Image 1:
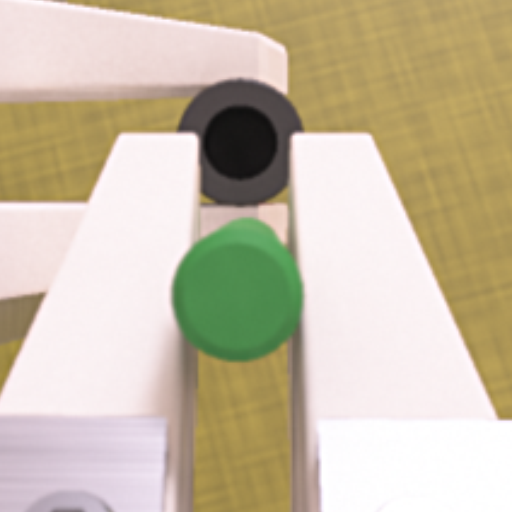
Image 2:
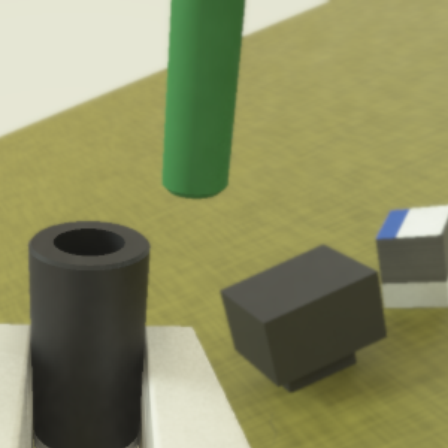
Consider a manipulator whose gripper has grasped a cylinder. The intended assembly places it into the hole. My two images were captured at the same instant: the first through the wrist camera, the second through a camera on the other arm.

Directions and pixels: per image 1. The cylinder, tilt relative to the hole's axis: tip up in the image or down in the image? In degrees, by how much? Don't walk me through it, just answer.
1 degree down
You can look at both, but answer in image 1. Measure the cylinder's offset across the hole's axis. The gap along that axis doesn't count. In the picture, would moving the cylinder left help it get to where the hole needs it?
Yes
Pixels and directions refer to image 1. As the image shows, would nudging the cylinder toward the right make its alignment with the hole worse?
Yes
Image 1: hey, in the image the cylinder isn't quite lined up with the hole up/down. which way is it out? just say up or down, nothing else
down
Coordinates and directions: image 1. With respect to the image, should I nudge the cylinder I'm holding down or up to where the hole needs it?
up
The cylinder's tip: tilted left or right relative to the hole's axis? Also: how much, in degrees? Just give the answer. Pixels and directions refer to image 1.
1 degree right
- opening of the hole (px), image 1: [240, 142]
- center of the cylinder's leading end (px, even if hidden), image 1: [246, 252]
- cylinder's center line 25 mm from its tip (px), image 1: [244, 262]
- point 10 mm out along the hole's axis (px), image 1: [240, 139]
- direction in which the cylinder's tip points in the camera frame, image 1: [0.06, -0.02, 1.00]
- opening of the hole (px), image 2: [89, 241]
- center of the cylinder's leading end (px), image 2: [194, 190]
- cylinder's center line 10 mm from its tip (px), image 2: [201, 94]
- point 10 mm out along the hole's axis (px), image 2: [90, 152]
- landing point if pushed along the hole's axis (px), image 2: [189, 240]
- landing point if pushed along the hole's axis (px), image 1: [246, 249]
